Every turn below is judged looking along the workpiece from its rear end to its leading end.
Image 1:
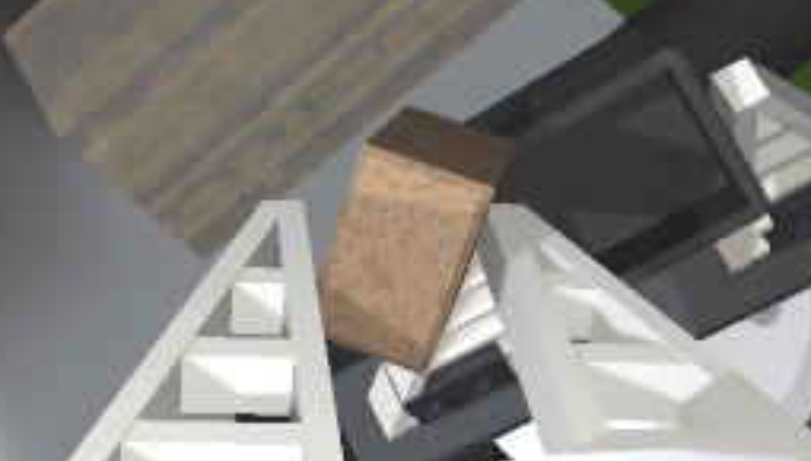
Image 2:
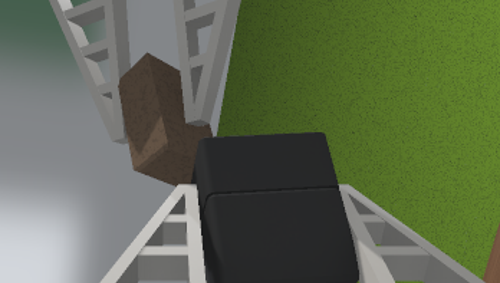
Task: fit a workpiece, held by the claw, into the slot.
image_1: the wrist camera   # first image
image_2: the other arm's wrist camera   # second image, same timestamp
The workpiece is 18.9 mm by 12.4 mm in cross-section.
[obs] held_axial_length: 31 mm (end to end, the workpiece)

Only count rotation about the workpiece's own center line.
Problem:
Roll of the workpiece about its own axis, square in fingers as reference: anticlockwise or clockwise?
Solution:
Clockwise
